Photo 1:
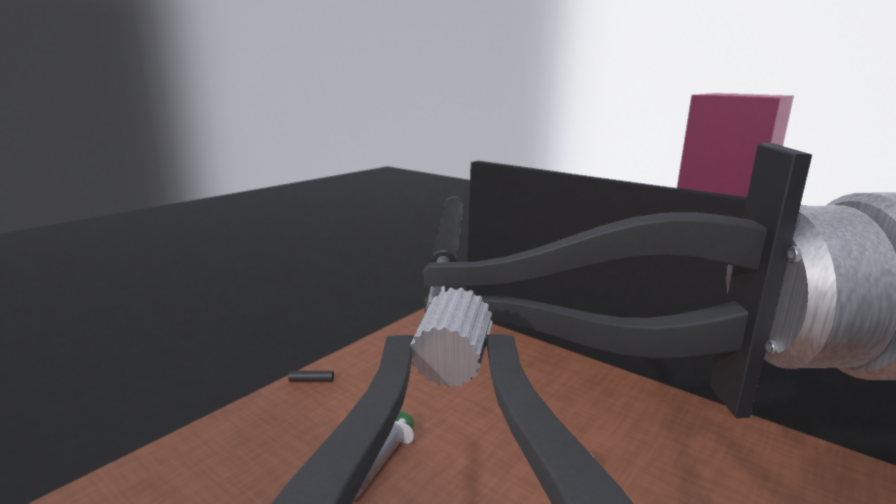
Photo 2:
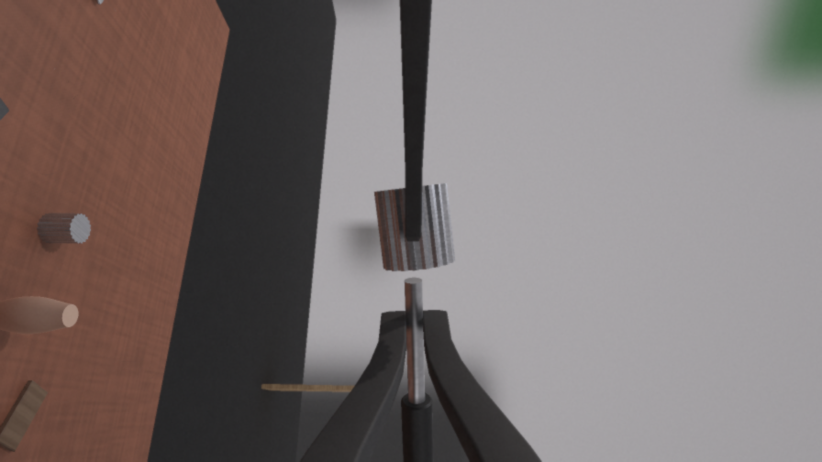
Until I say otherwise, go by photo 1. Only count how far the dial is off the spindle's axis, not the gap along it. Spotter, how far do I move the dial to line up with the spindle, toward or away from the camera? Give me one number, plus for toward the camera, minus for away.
-2.9 mm
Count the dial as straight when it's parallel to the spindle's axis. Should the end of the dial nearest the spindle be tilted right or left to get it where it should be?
left
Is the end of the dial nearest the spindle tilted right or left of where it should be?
right
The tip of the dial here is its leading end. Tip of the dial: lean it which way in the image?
Left
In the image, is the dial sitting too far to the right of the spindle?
Yes
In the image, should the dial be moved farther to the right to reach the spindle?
No
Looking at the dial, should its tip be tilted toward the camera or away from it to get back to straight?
away
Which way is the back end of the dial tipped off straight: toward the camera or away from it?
The back end is tipped away from the camera.
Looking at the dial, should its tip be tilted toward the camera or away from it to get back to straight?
away
